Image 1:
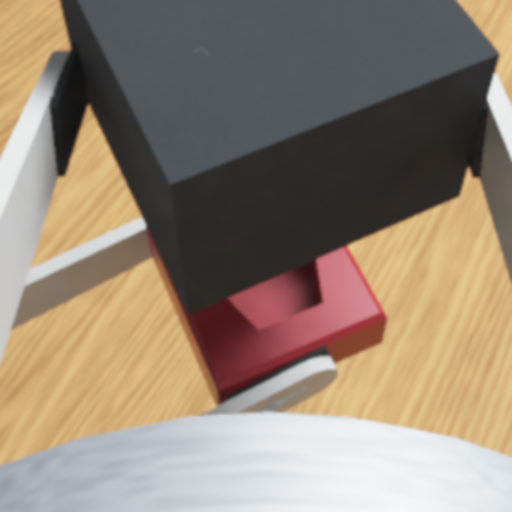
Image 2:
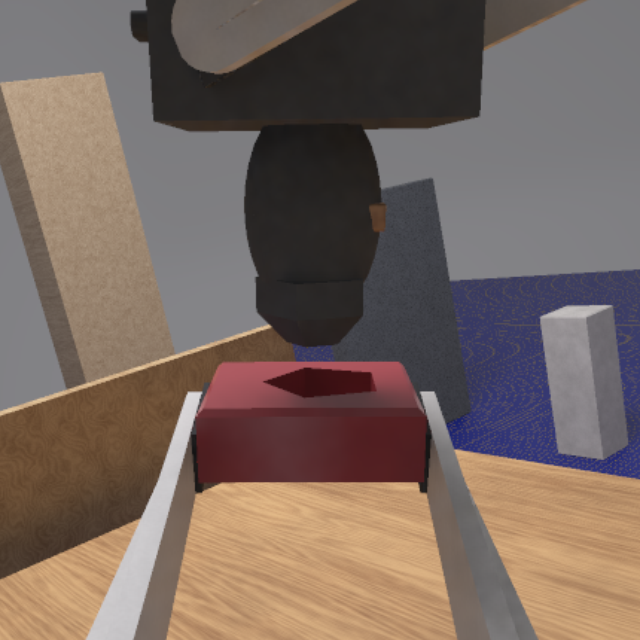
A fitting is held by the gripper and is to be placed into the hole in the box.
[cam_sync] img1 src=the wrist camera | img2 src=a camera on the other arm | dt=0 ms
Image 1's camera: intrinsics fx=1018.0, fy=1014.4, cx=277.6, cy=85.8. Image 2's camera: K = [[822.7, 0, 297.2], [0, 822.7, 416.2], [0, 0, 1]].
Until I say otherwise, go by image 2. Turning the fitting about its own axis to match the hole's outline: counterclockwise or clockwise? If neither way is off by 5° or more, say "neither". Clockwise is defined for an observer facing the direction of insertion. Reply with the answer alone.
neither
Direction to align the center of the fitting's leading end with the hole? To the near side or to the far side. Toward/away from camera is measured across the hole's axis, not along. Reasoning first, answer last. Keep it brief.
Image 2: tip at (313, 341), hole at (323, 381)
Image 1: tip at (262, 250), hole at (271, 276)
Let g be the gap along the axis, d the offset away from image 2's camera, and s the offset to the right in image 2
s ≈ -2.3 mm
In image 2 it looks 9.1 mm out along the axis: 0.97 g + 0.26 d = 9.1
In image 1 it looks -2.1 mm across the axis (right is positive): 0.91 d + 0.41 s = -2.1
Solving: g = 9.7 mm, d = -1.3 mm
=> Far side
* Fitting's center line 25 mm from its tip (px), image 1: (262, 194)
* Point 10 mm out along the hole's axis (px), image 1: (271, 256)
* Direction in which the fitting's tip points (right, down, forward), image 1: [-0.01, 0.62, 0.79]
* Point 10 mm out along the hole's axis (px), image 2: (324, 339)
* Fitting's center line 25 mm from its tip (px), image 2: (313, 228)
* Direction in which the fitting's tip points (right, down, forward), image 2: [0.01, 0.95, 0.30]
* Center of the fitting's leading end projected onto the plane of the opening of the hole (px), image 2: (314, 382)
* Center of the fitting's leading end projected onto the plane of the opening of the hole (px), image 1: (262, 270)
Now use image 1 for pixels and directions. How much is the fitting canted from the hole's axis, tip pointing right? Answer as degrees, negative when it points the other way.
0
